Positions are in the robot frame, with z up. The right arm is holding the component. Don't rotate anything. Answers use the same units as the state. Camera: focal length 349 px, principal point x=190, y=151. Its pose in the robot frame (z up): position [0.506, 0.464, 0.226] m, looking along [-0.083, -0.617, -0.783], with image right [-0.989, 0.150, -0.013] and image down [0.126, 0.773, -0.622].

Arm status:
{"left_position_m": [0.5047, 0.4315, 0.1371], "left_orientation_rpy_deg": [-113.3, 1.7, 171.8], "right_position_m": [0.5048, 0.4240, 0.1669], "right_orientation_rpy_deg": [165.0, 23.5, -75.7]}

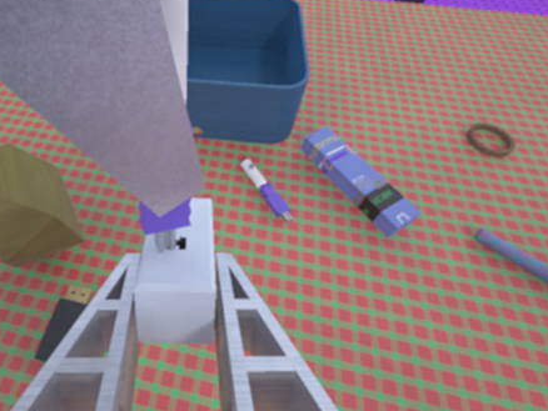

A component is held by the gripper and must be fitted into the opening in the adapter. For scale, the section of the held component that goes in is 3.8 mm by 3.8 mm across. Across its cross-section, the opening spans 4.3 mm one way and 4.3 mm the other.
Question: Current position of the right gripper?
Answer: [0.5048, 0.4240, 0.1669]
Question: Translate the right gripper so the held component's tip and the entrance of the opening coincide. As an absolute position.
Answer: [0.5021, 0.4233, 0.1660]
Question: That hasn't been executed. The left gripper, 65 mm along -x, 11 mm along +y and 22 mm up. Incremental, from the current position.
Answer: [-0.0650, 0.0110, 0.0220]
